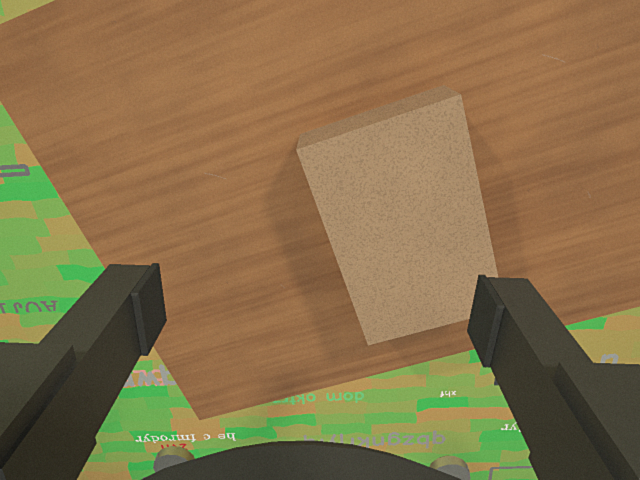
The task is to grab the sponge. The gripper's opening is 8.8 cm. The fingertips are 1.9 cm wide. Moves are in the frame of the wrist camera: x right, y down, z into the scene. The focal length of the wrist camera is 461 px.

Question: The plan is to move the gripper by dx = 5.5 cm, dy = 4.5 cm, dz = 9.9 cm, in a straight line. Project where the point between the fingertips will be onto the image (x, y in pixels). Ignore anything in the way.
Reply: (429, 362)

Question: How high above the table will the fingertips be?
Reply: 3.3 cm

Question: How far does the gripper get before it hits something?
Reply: All the way

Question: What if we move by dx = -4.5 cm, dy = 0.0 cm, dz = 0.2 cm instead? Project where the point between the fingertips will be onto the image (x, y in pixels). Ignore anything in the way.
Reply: (160, 297)

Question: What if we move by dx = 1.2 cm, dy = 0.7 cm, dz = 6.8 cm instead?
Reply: (347, 294)

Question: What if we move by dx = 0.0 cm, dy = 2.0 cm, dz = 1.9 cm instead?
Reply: (318, 350)

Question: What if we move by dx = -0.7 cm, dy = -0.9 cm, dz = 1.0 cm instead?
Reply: (295, 263)

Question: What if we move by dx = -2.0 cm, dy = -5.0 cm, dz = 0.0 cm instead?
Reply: (247, 121)

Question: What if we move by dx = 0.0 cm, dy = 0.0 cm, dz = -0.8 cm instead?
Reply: (317, 301)

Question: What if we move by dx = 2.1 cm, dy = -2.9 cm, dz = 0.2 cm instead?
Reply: (391, 195)
